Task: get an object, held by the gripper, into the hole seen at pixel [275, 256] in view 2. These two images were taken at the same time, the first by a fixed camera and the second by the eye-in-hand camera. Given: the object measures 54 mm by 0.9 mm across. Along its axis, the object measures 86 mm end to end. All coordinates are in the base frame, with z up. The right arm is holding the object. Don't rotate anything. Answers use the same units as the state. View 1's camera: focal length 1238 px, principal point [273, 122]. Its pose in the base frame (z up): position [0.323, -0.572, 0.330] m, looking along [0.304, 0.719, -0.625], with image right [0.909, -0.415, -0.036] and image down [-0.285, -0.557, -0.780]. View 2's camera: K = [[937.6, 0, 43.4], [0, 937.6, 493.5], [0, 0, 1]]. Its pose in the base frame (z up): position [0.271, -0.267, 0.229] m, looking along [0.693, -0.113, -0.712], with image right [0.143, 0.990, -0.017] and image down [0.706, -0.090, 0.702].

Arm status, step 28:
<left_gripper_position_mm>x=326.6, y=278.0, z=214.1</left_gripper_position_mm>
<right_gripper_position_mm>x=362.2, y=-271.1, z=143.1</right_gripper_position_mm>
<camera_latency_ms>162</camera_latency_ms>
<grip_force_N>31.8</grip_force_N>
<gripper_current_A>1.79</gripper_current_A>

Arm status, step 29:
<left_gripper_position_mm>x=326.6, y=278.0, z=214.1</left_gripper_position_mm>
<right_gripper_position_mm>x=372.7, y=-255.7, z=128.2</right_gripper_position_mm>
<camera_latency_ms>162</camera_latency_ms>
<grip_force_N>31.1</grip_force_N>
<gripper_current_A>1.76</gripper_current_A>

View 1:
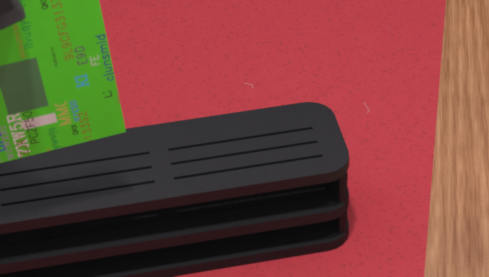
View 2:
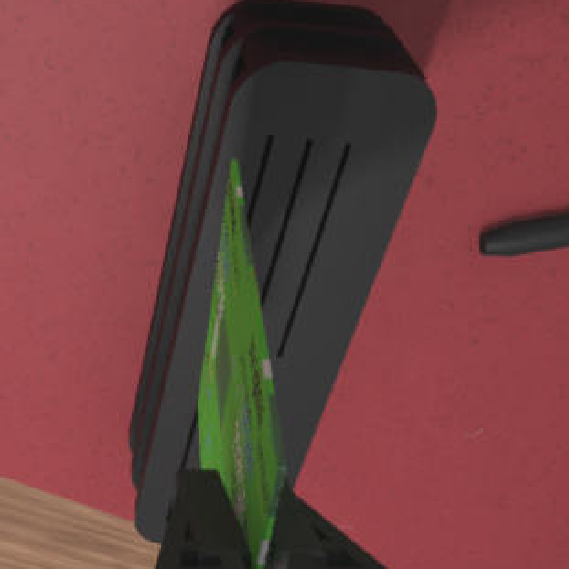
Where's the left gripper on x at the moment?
326.6

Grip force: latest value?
31.1 N

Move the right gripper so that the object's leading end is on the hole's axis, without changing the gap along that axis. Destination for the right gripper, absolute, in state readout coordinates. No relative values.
x=384.3, y=-239.1, z=128.2
